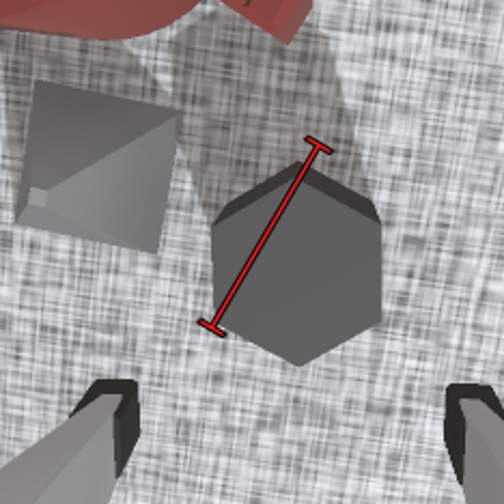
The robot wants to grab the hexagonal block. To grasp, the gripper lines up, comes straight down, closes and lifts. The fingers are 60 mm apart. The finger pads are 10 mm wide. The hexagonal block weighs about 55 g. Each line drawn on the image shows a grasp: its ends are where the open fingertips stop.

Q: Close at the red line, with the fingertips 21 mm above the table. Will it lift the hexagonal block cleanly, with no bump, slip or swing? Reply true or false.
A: true
